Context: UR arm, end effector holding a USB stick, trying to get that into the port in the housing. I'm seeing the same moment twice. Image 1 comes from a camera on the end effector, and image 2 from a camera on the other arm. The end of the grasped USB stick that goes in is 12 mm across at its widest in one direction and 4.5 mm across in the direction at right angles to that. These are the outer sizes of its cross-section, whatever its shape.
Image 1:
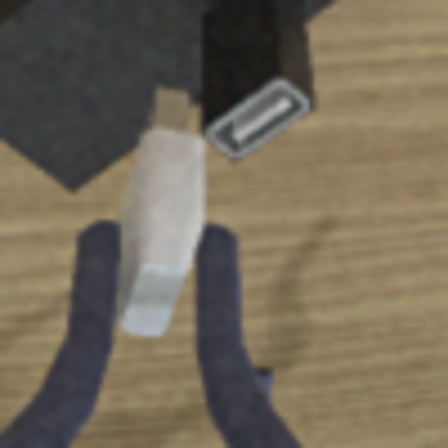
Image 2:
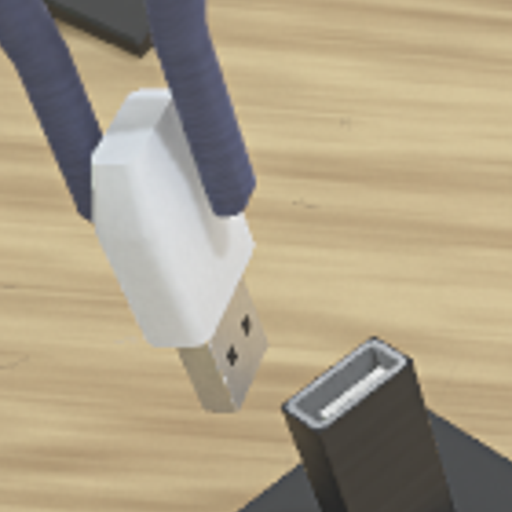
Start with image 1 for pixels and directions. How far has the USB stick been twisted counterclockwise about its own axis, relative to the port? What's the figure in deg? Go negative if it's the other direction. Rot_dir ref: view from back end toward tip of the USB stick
33
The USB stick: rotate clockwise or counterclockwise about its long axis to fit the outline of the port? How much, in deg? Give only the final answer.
Clockwise, 33°
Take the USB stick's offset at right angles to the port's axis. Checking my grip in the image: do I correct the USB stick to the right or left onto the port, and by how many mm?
Right, 13 mm
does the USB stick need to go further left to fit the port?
no
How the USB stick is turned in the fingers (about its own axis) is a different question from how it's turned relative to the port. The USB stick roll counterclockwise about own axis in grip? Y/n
No
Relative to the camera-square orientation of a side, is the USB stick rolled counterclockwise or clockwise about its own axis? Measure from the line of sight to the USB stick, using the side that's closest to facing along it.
Clockwise
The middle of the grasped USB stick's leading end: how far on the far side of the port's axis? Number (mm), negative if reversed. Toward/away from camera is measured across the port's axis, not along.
-1
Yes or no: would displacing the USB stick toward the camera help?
No
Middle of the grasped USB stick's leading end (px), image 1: [163, 123]
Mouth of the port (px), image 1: [257, 120]
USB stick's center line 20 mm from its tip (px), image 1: [157, 226]
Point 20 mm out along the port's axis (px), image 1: [262, 222]
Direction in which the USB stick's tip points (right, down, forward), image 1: [0.12, -0.55, 0.83]
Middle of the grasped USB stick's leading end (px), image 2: [237, 378]
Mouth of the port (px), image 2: [346, 383]
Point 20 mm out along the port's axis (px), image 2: [298, 238]
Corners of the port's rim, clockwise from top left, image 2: [292, 405], [372, 344], [400, 362], [320, 423]
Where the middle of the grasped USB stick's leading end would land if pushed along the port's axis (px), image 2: [243, 391]
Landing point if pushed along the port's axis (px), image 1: [164, 113]
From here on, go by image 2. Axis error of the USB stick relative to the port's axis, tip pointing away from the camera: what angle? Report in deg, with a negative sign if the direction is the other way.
0
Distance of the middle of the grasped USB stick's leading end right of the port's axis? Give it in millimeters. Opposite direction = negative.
-12
